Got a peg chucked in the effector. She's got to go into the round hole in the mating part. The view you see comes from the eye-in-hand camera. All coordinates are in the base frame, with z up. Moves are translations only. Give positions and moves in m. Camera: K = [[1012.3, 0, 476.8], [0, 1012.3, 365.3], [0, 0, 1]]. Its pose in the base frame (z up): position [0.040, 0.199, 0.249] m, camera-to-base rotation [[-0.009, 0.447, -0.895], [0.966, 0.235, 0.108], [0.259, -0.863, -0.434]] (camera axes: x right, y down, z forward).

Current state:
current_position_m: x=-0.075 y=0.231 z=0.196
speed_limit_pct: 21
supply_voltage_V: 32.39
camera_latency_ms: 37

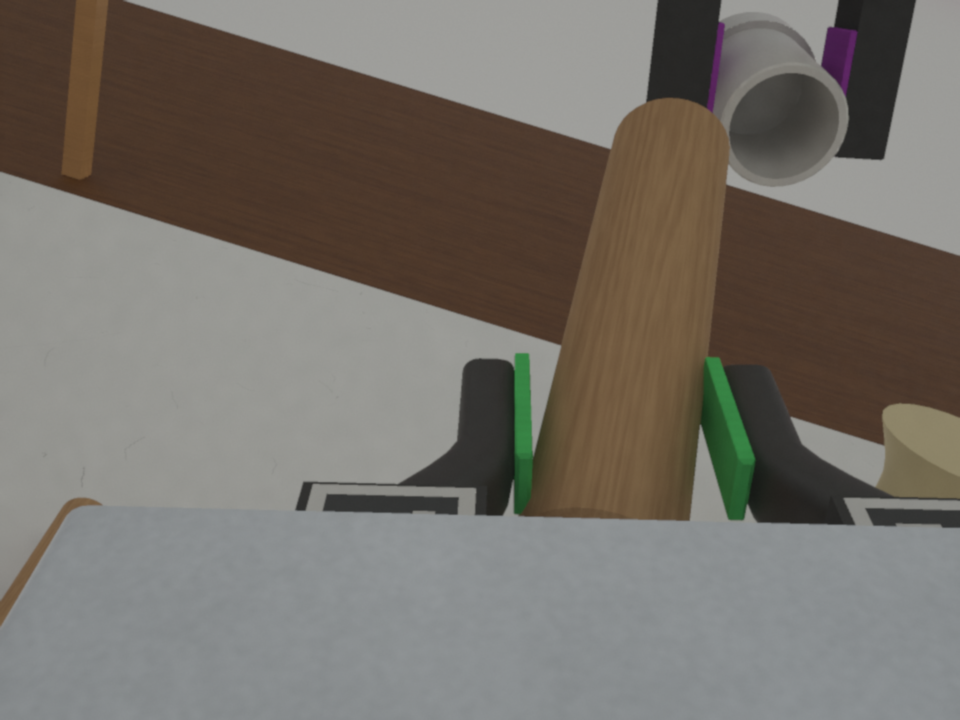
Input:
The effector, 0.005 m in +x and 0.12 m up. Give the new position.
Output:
x=-0.070 y=0.231 z=0.316
